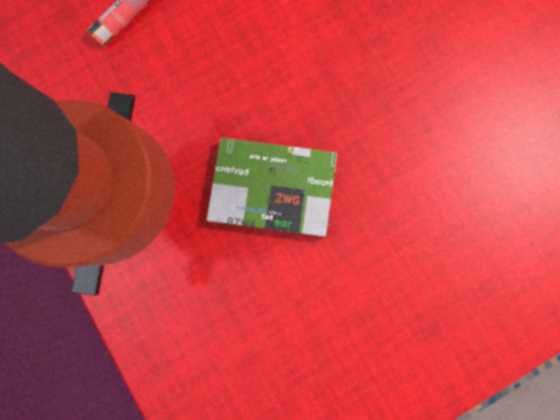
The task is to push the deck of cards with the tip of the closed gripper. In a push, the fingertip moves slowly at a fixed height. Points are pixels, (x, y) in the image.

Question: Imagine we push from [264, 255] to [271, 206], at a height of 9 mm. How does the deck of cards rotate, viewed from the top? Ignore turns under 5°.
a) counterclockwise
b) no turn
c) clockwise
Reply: b
